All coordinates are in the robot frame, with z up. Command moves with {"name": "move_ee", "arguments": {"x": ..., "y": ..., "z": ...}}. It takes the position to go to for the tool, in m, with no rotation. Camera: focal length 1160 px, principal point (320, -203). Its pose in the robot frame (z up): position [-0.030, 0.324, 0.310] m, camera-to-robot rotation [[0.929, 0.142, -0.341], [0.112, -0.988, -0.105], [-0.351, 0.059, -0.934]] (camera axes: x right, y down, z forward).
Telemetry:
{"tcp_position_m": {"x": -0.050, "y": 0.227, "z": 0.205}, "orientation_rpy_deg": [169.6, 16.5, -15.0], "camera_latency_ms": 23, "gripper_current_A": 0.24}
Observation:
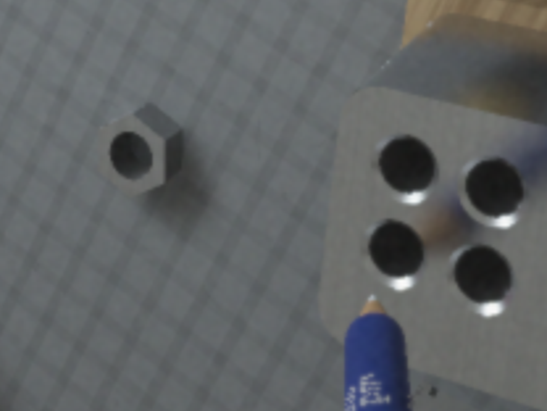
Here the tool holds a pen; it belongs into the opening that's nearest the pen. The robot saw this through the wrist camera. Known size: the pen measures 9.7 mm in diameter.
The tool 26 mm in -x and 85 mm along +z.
{"name": "move_ee", "arguments": {"x": -0.076, "y": 0.227, "z": 0.290}}
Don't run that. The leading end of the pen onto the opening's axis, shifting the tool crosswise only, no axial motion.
{"name": "move_ee", "arguments": {"x": -0.049, "y": 0.232, "z": 0.205}}
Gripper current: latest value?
0.24 A
